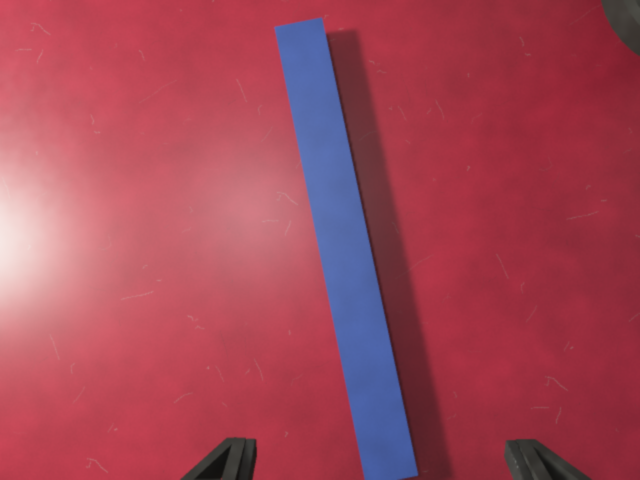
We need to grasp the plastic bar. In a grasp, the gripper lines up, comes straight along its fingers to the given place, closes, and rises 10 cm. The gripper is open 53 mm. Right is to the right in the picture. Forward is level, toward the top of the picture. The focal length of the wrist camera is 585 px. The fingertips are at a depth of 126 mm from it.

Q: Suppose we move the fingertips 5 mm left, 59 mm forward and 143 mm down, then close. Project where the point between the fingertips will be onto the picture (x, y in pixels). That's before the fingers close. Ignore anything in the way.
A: [342, 243]

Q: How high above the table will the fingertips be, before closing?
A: 10 mm

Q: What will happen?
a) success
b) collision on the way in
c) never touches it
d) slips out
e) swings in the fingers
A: a

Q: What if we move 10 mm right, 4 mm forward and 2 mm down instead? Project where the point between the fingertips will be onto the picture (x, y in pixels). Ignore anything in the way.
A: [425, 427]

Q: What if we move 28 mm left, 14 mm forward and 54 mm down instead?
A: [276, 359]

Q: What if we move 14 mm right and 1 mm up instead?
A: [445, 448]

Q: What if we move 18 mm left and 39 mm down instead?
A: [303, 412]
